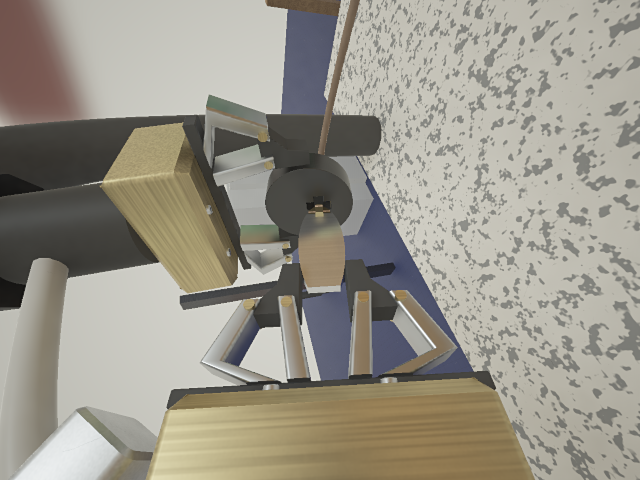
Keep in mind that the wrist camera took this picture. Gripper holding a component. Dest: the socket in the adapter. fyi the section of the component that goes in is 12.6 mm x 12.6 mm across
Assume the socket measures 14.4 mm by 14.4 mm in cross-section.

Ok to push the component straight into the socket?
Yes. It's lined up and straight, so guide it straight in.
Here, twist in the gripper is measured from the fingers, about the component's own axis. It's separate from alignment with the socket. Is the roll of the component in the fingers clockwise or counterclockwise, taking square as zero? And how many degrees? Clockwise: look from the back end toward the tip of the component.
0°
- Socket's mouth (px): (318, 205)
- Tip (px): (319, 208)
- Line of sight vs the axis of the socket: 40°
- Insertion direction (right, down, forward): [-0.04, -0.74, 0.67]
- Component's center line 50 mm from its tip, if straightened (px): (323, 277)
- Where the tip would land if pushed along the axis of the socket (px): (318, 206)
